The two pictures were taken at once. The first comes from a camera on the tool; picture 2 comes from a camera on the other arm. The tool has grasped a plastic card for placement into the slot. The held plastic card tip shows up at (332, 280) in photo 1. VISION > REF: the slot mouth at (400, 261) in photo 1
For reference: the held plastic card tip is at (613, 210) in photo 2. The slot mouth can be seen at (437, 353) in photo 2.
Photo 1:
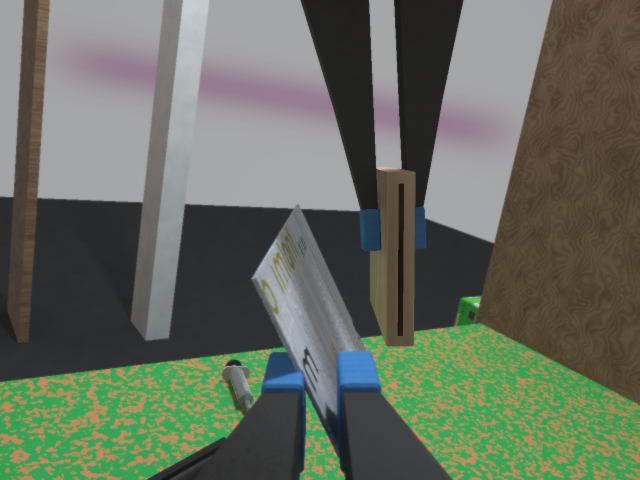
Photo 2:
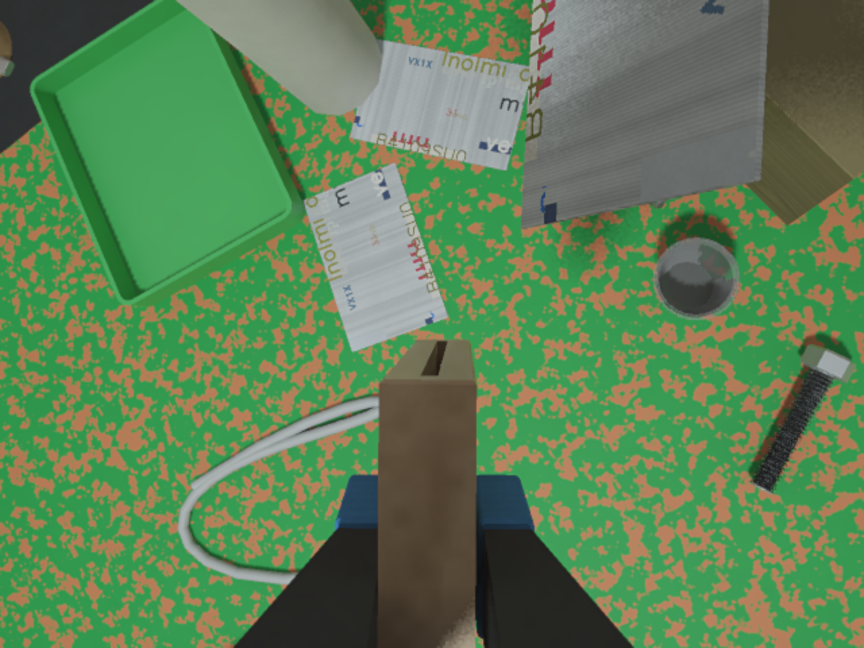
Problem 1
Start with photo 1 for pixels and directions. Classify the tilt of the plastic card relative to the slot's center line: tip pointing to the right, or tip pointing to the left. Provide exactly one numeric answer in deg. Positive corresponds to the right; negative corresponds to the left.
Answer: 3

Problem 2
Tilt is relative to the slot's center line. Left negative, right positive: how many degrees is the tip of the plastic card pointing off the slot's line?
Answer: 3°

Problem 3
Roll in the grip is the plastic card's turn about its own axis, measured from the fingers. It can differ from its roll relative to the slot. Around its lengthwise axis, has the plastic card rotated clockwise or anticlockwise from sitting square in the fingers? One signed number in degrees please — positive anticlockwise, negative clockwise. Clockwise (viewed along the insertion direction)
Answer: 24

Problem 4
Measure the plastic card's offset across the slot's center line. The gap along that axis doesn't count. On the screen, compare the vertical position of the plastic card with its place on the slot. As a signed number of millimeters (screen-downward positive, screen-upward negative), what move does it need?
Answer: -2.4 mm

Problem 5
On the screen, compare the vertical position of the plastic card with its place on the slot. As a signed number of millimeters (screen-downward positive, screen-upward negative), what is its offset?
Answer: +2.4 mm

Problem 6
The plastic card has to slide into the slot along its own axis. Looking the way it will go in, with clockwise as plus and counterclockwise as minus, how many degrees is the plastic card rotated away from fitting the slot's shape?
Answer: -24°

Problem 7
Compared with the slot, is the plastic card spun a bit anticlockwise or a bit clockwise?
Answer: anticlockwise

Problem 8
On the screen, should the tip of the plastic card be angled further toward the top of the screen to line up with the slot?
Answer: No

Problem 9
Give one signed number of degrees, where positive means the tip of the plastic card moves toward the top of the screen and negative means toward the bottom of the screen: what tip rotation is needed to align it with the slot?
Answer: -3
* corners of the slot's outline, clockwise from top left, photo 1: (398, 185), (404, 185), (402, 334), (397, 334)
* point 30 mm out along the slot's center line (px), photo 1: (414, 279)
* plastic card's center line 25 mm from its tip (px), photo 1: (330, 305)
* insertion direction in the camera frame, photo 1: [0.00, -0.13, 0.99]
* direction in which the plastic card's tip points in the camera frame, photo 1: [0.05, -0.19, 0.98]
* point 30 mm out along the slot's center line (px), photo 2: (438, 140)
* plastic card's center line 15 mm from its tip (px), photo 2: (618, 105)
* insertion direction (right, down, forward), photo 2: [-0.01, 1.00, 0.03]
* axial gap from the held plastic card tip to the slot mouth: 0.0204 m
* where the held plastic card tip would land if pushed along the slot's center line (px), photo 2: (611, 354)
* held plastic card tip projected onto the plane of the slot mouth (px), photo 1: (331, 267)
